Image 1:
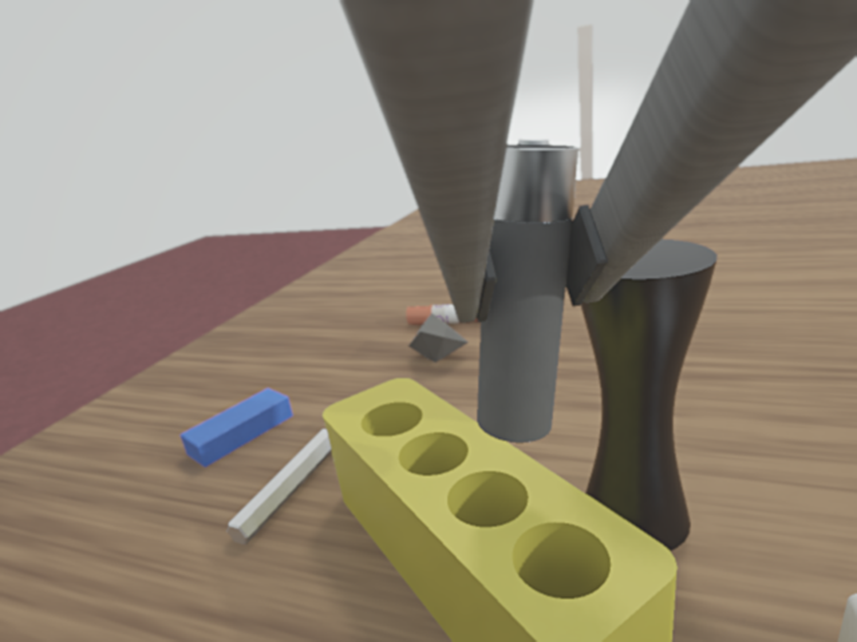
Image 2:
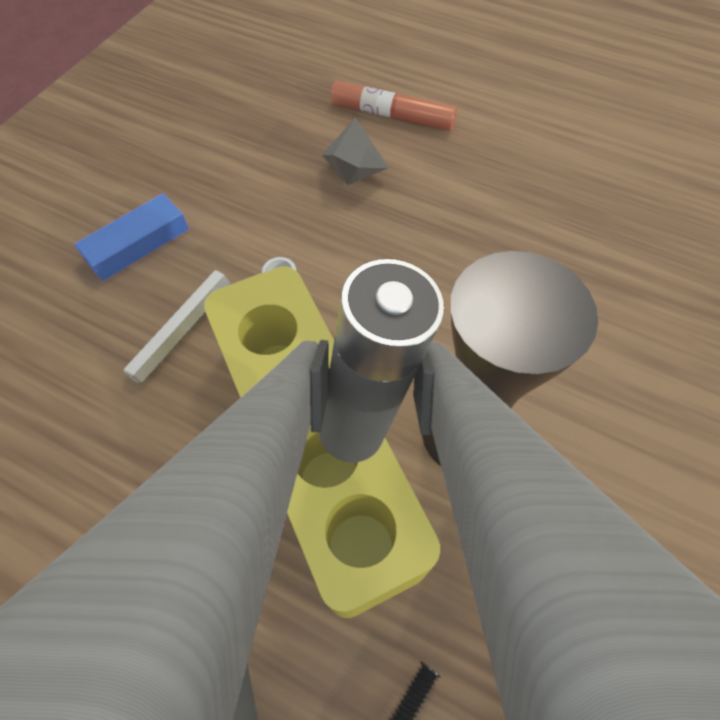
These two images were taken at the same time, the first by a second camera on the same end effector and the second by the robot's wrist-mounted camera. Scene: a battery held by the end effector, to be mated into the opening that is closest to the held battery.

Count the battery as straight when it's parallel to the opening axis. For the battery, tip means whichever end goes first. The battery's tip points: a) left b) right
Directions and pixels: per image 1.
a
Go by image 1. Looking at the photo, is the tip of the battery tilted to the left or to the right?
To the left.
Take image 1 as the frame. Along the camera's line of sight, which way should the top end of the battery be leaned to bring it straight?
Toward the camera
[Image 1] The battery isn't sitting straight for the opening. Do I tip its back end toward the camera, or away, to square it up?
Toward
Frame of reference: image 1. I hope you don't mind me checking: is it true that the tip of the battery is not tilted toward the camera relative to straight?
No
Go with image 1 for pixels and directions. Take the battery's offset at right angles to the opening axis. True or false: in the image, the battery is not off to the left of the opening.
True
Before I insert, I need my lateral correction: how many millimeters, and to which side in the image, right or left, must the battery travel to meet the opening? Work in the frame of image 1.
8.4 mm, left
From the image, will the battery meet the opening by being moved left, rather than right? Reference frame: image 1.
Yes
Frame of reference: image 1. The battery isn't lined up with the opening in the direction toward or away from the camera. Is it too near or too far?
Too far
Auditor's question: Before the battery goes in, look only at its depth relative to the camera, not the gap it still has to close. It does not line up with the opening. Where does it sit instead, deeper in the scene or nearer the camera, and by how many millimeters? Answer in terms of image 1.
Deeper in the scene, 1.4 mm
